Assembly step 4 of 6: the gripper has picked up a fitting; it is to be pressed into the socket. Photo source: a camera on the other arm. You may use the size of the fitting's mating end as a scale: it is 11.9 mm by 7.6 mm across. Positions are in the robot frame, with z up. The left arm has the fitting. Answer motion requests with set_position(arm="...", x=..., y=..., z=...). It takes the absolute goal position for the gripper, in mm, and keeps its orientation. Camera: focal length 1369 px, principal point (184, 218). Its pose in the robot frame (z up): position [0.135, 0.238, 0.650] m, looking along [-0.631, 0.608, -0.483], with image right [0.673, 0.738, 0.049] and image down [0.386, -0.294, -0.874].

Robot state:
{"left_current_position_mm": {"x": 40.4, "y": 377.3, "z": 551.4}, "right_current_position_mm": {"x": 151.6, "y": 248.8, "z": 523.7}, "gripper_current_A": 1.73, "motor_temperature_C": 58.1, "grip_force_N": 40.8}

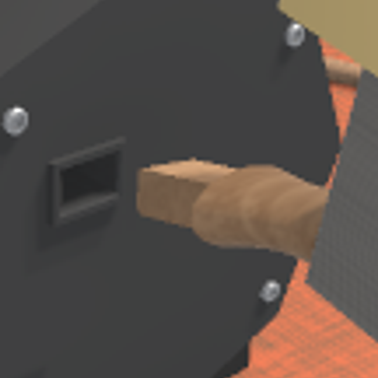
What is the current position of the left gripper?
{"x": 40.4, "y": 377.3, "z": 551.4}

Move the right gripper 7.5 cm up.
set_position(arm="right", x=151.6, y=248.8, z=598.7)

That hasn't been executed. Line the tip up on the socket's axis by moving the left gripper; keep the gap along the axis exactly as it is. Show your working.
Now at {"x": 40.4, "y": 377.3, "z": 551.4}
Move by {"x": 0.0, "y": -4.5, "z": -3.3}
x: 40.4 + 0.0 = 40.4
y: 377.3 - 4.5 = 372.8
z: 551.4 - 3.3 = 548.1
Answer: set_position(arm="left", x=40.4, y=372.8, z=548.1)
